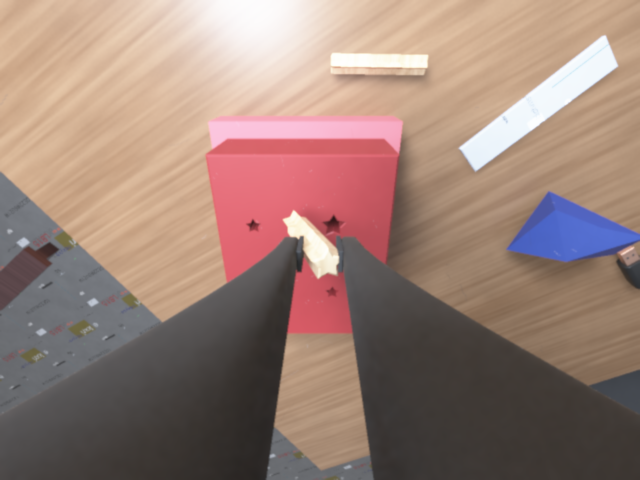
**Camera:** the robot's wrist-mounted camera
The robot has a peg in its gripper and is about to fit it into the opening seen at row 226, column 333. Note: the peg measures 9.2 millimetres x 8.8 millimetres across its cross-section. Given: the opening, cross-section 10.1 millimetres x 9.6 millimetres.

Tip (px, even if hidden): [294, 221]
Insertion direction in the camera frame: [0.00, -0.47, 0.88]
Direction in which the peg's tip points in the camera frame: [-0.26, -0.29, 0.92]
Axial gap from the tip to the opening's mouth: 13.6 mm
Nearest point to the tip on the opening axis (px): [335, 240]
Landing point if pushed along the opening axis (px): [296, 208]
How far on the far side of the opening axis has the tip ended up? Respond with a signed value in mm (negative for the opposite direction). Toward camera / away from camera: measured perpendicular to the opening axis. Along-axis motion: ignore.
-7.7
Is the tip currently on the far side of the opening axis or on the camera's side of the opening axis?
Camera's side
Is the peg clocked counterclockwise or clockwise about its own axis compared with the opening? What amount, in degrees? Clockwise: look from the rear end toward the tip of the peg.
0 degrees
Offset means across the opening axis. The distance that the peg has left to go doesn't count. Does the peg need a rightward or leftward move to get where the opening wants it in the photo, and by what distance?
Rightward, 17.0 mm
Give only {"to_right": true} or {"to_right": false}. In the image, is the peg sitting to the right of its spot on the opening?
{"to_right": false}
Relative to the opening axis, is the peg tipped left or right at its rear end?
Right
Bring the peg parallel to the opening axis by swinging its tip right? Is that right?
Yes
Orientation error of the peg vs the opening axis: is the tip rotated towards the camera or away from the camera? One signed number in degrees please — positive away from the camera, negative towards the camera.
+11
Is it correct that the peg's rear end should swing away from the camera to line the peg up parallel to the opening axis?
Yes
